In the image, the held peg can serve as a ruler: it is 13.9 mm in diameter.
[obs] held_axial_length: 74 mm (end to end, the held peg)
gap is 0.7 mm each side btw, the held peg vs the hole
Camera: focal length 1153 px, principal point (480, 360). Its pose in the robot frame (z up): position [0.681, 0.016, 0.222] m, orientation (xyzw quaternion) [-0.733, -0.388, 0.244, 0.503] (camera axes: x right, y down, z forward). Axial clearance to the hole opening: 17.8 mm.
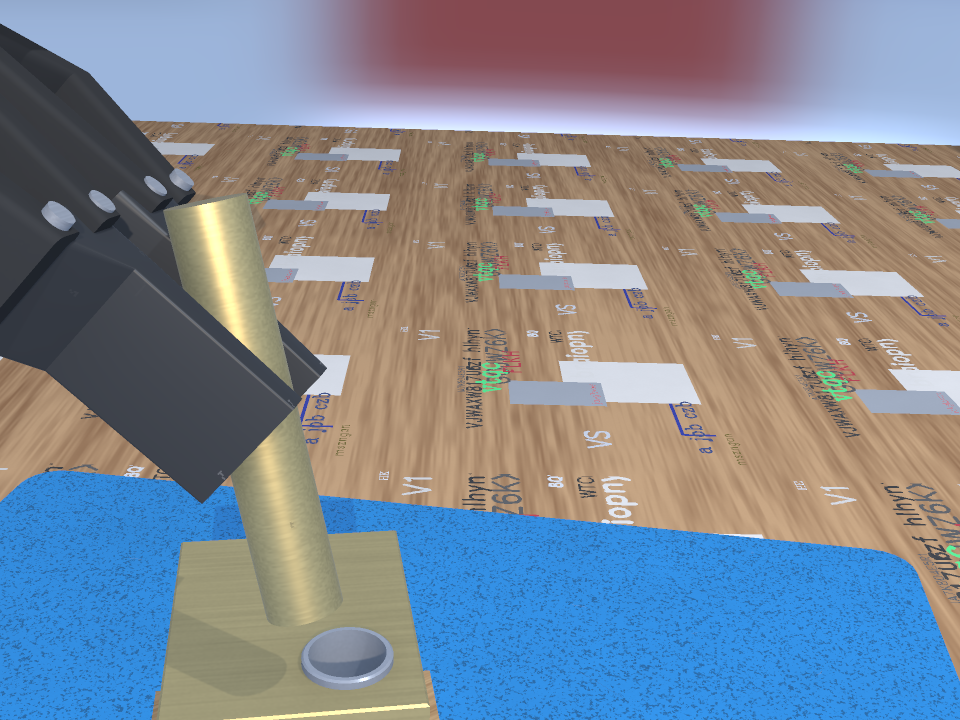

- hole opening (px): (347, 652)
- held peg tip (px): (305, 607)
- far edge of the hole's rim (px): (346, 629)
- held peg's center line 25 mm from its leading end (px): (273, 478)
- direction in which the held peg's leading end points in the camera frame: [0.19, 0.96, 0.23]
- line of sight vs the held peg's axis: 66.9 degrees
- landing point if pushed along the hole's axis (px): (307, 689)
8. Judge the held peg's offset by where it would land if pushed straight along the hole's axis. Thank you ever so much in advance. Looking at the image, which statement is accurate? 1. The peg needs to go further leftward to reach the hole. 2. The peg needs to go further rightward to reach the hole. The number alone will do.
2
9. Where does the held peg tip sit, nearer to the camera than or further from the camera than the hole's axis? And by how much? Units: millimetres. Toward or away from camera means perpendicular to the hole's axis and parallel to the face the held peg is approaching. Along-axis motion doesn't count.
10.5 mm nearer
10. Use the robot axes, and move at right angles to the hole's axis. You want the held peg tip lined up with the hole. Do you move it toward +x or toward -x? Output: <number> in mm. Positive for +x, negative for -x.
-5.7
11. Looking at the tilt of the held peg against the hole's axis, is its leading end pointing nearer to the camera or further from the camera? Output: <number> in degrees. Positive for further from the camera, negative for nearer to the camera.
-10.2
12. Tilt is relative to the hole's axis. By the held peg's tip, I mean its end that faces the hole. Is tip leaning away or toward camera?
toward
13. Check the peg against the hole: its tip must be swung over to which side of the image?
Left
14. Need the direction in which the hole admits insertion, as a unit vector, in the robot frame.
[0.00, 0.00, -1.00]
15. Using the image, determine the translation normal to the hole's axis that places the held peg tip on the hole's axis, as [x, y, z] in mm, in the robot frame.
[-5.7, 11.7, 0.0]
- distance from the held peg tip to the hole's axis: 13.0 mm
